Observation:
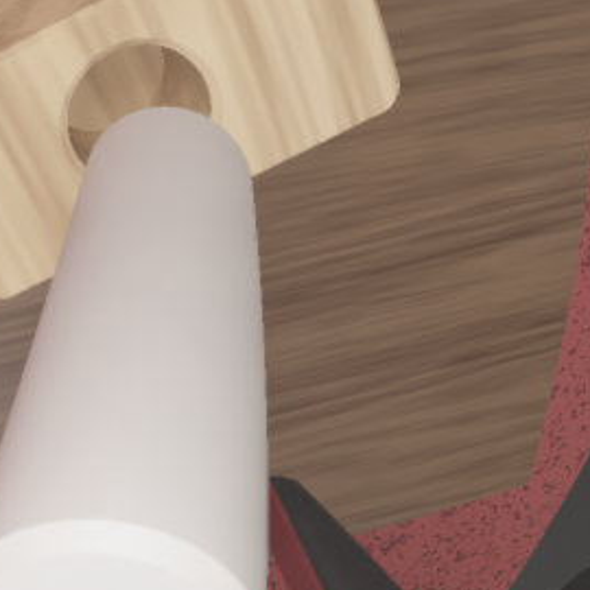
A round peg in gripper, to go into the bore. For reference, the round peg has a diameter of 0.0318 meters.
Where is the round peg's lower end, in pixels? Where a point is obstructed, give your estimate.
[168, 183]

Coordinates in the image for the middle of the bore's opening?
[143, 120]

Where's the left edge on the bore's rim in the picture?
[70, 115]

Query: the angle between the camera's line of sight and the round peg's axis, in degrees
22 degrees

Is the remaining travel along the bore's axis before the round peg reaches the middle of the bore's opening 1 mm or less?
no

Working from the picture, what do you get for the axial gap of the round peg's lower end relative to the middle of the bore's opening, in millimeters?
24.5 mm

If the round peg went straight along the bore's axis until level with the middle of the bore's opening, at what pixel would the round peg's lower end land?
[130, 133]

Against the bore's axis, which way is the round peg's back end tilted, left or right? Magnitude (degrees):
left, 22 degrees

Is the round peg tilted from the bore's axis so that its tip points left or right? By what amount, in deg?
right, 22 degrees

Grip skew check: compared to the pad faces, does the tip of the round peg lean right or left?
right

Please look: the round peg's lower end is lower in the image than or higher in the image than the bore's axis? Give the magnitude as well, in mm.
lower, 3.1 mm

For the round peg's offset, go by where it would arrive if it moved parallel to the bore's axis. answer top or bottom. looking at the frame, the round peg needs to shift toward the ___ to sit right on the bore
top
